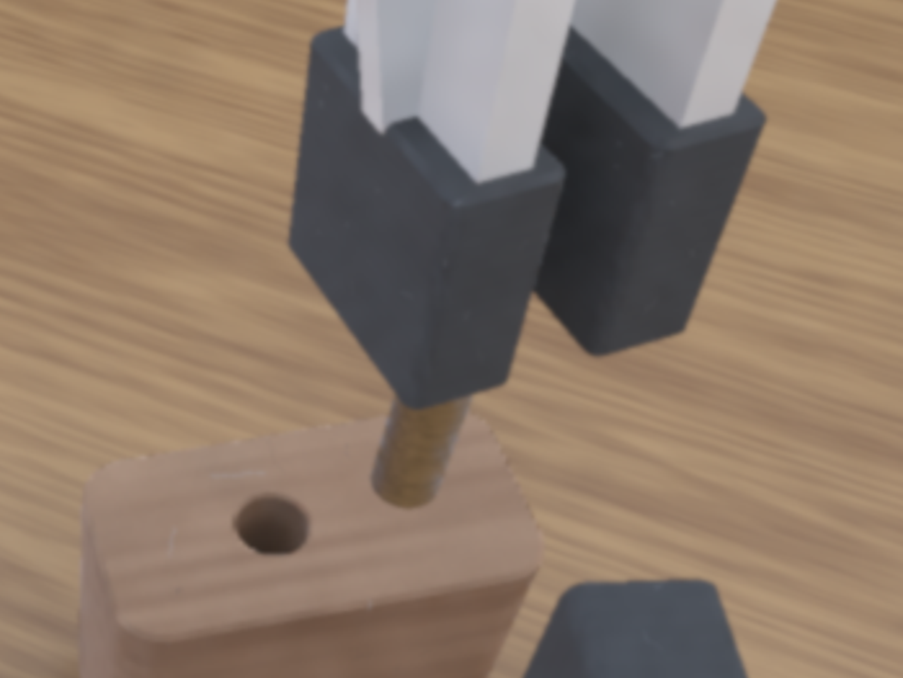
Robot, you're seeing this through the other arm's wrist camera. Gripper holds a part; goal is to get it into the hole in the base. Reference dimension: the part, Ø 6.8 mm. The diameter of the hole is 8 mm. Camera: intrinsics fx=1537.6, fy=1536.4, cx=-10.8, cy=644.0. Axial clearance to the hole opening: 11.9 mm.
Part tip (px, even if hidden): (403, 486)
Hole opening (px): (272, 524)
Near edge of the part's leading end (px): (398, 505)
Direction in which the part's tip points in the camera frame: [0.03, 0.51, 0.86]
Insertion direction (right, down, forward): [0.04, 0.54, 0.84]
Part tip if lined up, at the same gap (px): (286, 454)
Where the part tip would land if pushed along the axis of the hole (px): (381, 555)
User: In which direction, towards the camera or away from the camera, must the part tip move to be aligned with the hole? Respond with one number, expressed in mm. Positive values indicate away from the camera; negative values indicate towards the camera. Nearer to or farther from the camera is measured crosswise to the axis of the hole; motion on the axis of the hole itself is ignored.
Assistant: 0.9
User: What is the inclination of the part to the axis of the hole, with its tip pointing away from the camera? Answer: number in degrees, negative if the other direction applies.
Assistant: 2
